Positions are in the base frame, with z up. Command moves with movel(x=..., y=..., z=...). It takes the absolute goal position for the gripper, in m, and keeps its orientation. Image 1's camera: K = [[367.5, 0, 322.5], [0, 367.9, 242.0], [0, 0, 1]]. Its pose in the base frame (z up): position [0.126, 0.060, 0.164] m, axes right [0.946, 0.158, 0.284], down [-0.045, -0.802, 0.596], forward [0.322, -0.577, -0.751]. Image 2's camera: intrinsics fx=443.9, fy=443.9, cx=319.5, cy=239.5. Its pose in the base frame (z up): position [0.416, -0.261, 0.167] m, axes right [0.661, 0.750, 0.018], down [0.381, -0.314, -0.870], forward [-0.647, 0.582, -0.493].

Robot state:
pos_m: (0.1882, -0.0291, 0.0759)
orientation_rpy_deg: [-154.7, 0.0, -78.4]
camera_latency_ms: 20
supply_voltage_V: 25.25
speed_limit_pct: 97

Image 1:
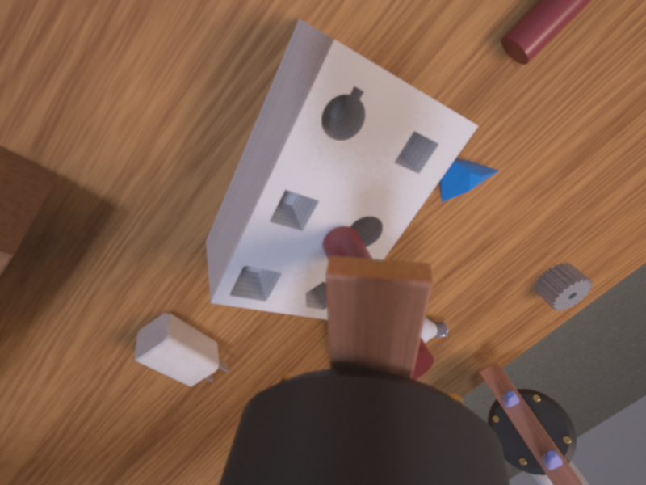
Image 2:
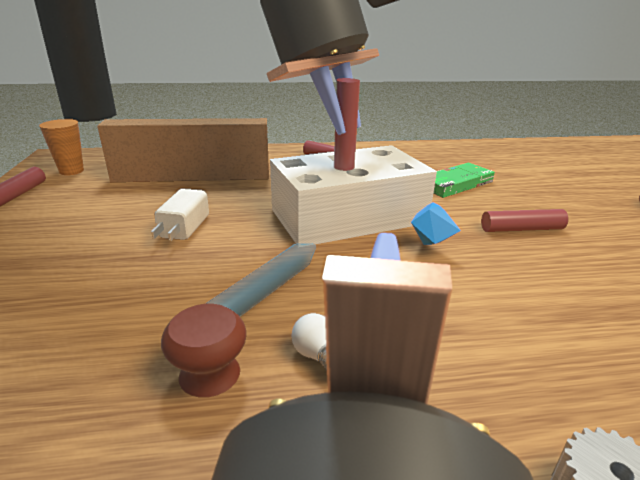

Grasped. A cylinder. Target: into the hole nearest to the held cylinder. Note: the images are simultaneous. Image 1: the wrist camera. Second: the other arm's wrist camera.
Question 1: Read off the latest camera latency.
20 ms

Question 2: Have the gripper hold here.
movel(x=0.1882, y=-0.0291, z=0.0759)
